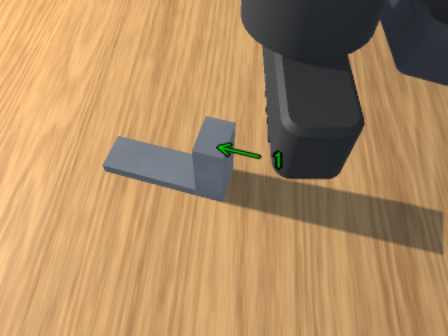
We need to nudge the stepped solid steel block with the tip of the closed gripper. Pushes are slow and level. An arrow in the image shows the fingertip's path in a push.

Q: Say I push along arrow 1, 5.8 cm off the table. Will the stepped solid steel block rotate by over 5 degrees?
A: No.
